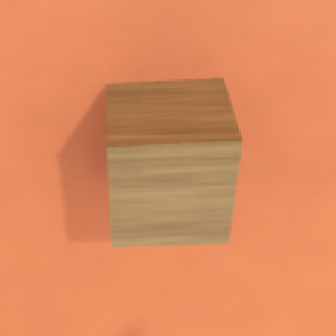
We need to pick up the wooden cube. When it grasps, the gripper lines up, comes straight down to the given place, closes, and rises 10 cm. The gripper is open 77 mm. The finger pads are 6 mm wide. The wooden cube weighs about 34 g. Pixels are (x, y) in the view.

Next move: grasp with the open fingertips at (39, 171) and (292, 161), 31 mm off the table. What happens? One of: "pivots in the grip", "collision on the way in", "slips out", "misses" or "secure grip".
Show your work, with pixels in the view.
Way in: clear.
The fingers overlap it by 7 mm from their tips.
Width at the pads: 37 mm
Once gripped, the pads press on it head-on.
Weight: about 34 g
Center of mass: (167, 163), 7 mm horizontally from the middle of where it's gripped
The pads can hold that.
Answer: secure grip
